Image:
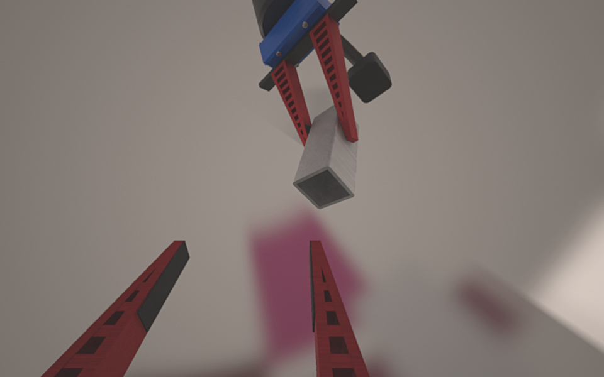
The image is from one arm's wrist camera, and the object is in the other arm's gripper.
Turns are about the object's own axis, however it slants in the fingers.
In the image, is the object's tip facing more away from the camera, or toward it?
Toward

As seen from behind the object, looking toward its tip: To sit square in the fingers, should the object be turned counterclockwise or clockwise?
Clockwise
